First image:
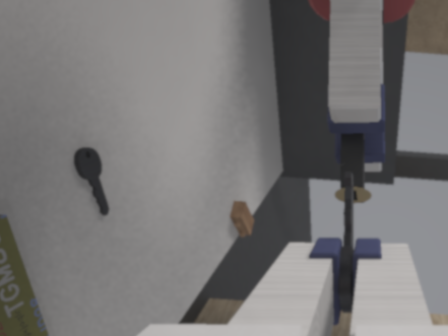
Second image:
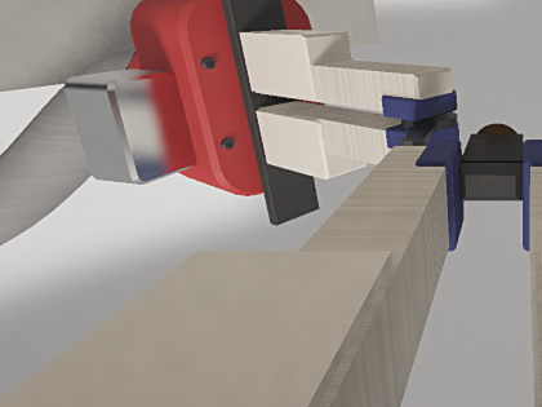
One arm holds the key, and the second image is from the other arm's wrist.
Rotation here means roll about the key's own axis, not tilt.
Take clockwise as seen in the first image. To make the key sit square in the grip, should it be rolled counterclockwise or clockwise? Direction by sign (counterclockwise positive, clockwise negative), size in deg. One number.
-3
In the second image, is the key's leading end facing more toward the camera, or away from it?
toward
